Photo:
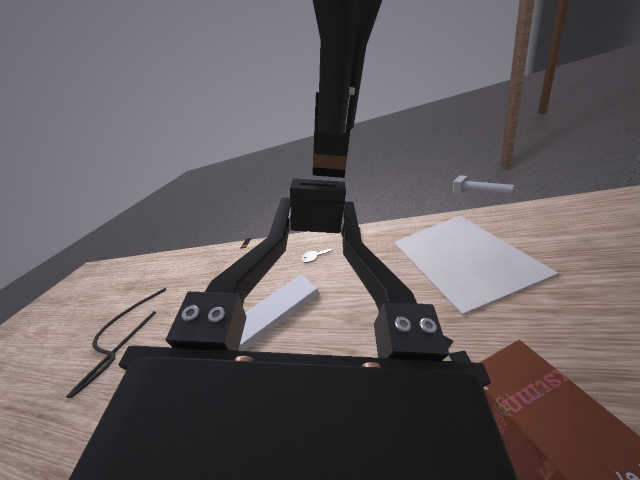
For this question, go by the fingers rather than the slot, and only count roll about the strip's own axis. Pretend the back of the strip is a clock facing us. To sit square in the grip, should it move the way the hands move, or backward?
It should move the way the hands move, 23°.

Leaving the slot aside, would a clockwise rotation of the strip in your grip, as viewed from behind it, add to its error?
No

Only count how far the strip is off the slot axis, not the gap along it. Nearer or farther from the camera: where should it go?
nearer

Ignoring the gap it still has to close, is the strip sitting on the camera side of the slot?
No

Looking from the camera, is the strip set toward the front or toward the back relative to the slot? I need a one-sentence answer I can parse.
It is set toward the back.

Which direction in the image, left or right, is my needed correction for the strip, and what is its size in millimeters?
Left, 4.4 mm

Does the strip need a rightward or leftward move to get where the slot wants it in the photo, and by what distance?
Leftward, 4.4 mm

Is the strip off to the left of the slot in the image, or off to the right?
It's off to the right.
